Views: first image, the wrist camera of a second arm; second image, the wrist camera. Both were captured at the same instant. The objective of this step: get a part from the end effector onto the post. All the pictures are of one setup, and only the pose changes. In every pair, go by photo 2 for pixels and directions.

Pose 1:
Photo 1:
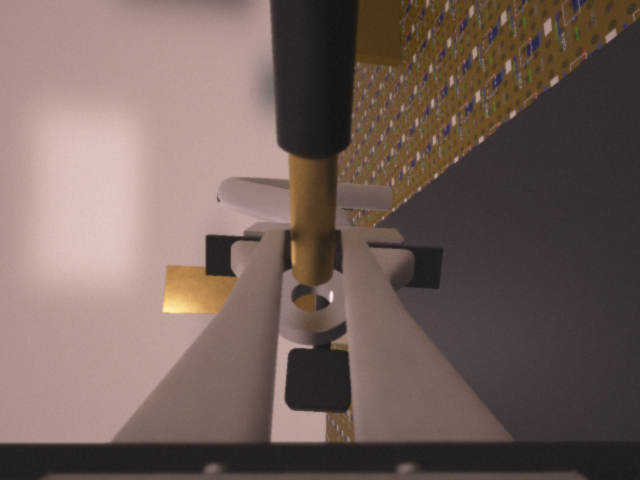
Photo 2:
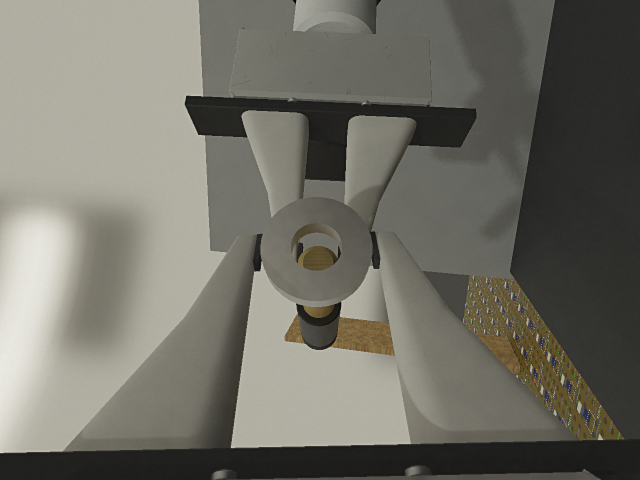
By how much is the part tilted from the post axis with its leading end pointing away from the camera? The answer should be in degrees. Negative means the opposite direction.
2
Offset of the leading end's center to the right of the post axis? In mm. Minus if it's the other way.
-0.4
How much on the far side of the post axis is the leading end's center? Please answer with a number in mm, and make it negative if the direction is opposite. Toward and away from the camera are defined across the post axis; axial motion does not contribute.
-2.0

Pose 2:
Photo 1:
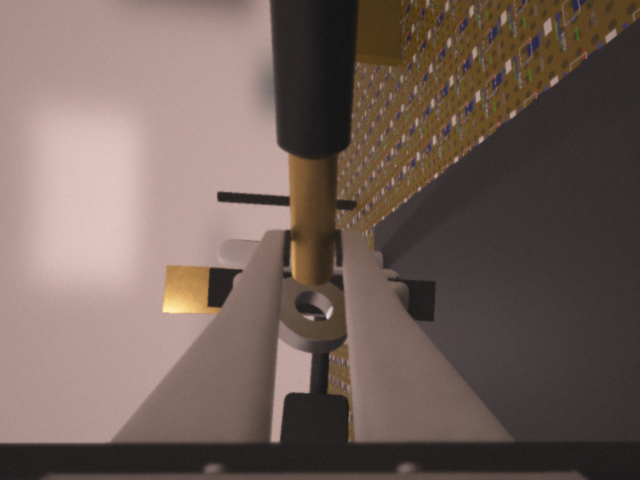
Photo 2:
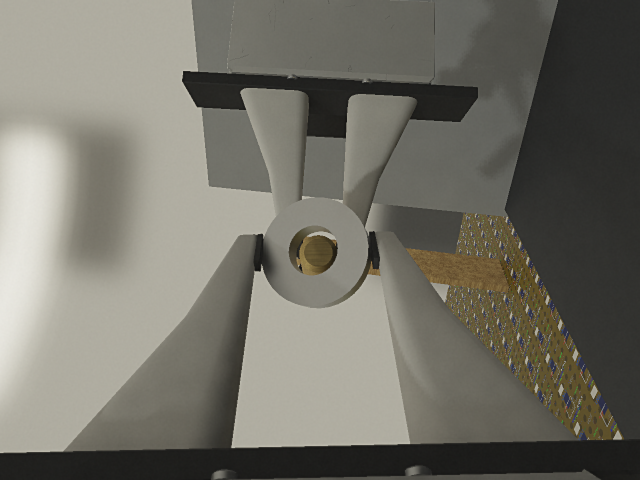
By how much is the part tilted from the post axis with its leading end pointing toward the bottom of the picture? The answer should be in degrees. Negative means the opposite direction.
0
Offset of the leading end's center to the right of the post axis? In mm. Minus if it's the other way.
0.3
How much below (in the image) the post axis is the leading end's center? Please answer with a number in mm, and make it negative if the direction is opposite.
5.5

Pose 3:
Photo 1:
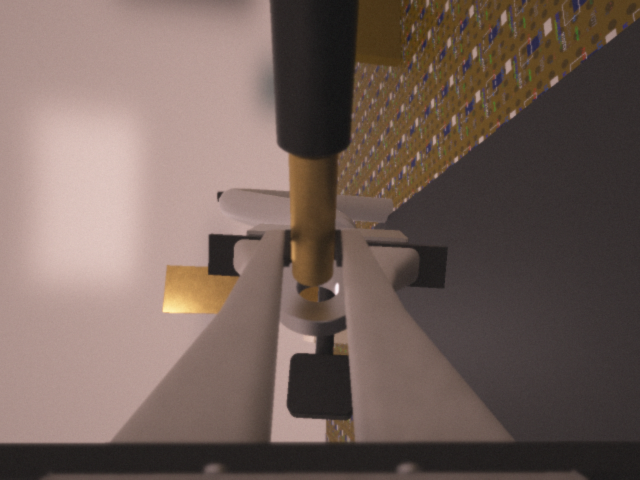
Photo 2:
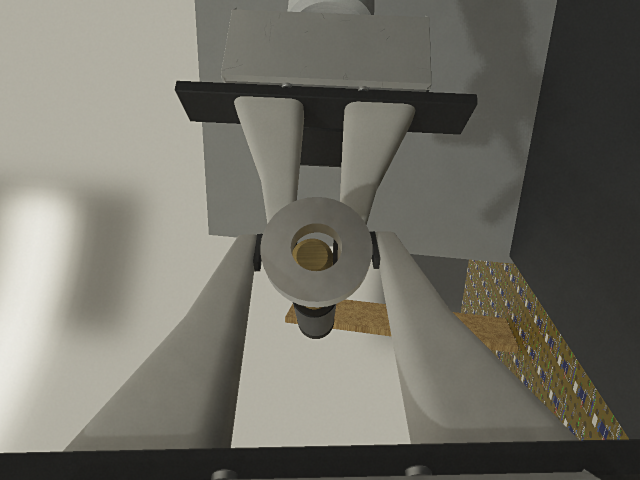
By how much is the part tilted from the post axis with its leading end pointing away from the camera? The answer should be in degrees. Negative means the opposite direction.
1
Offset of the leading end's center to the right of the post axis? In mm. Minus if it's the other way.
1.6
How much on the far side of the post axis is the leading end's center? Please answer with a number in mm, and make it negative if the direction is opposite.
-2.4

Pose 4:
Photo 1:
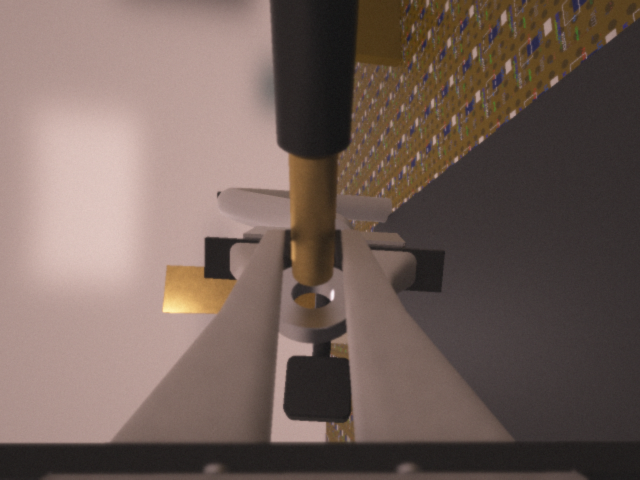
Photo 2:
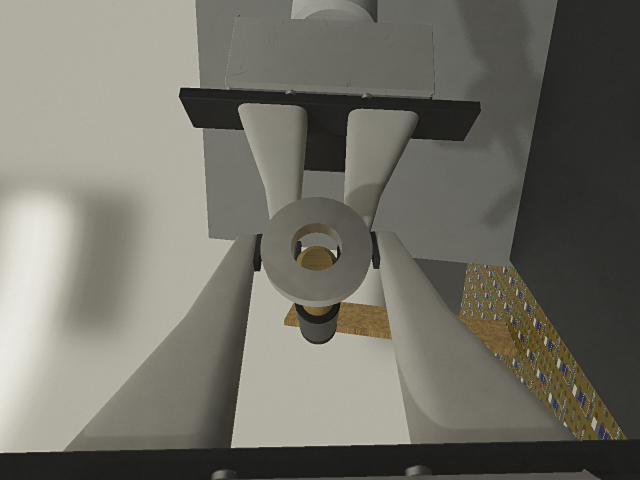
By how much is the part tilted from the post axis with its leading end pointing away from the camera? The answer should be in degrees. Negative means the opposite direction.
0
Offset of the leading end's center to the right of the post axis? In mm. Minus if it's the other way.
0.0
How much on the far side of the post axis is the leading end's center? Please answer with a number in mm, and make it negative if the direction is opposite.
0.0

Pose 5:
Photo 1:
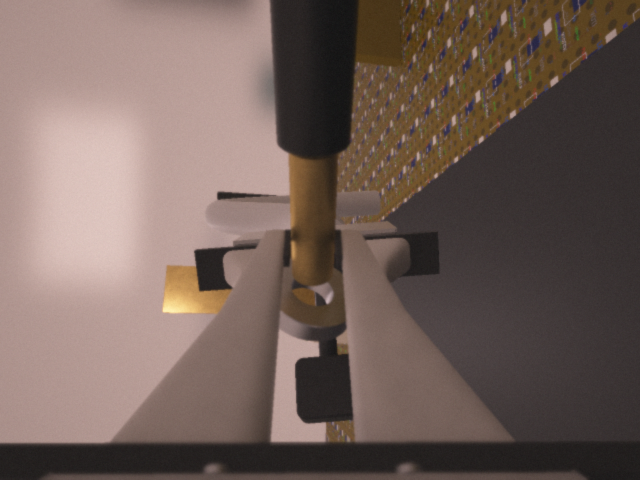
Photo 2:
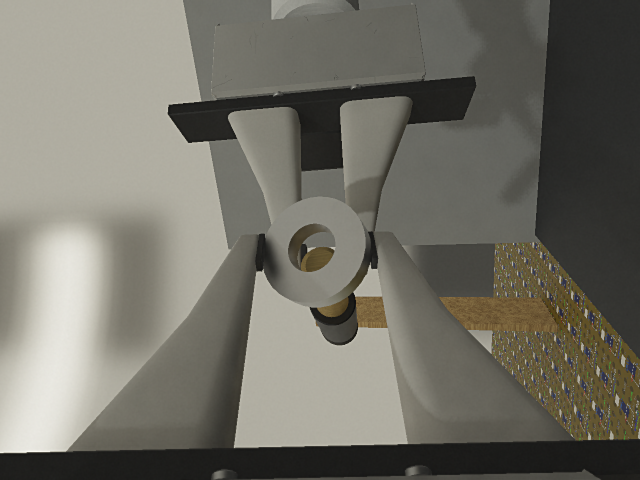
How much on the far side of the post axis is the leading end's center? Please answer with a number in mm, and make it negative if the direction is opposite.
2.0
